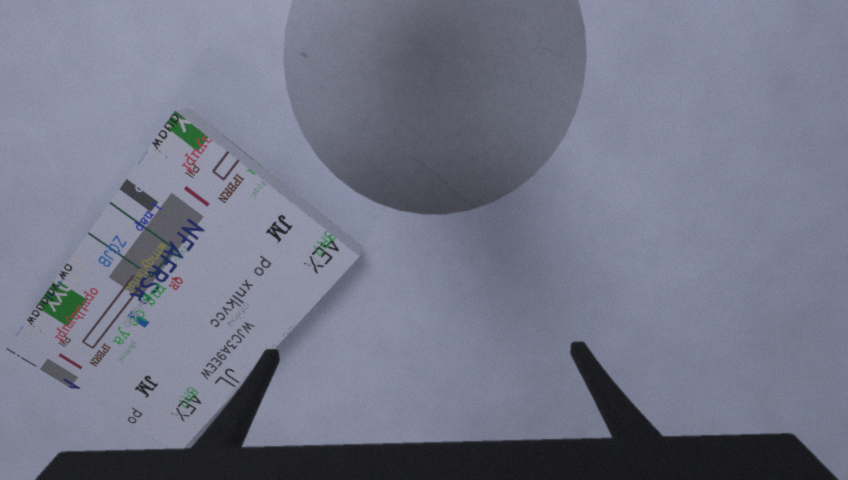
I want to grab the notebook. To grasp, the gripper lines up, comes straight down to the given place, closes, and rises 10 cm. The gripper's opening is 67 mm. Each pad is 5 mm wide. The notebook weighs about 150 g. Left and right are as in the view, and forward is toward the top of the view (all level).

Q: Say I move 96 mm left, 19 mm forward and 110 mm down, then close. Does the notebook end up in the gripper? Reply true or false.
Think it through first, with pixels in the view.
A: Open fingertips: (112, 168) and (272, 164)
Their height above the table: 17 mm
Way in: clear.
Between the pads: nothing. They close 4 mm short of it.
Answer: false
